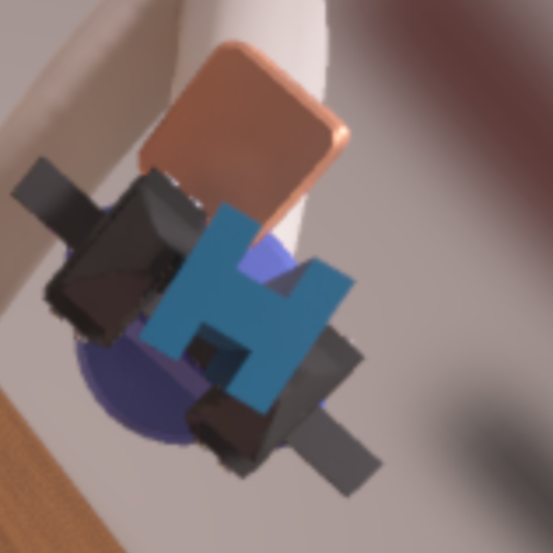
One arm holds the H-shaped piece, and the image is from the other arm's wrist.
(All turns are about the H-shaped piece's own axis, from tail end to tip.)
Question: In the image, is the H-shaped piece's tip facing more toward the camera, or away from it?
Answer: Toward
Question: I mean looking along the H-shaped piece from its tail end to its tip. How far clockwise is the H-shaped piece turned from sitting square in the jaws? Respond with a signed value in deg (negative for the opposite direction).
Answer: 10.4
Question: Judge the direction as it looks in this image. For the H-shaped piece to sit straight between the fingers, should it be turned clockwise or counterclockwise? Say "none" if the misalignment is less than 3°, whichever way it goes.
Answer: Clockwise
